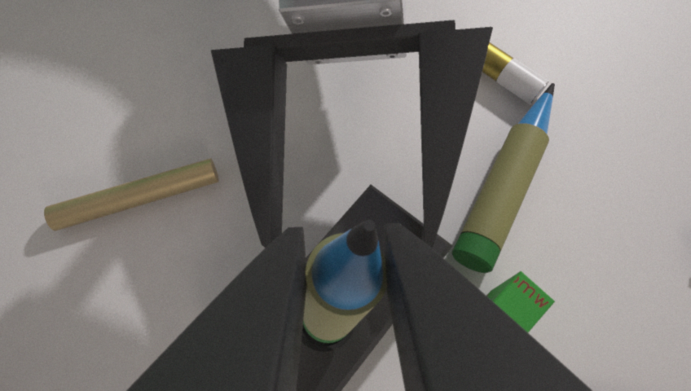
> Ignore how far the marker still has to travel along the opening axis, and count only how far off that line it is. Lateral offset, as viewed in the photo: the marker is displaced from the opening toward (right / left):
Right
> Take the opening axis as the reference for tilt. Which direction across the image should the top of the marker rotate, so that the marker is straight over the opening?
Left
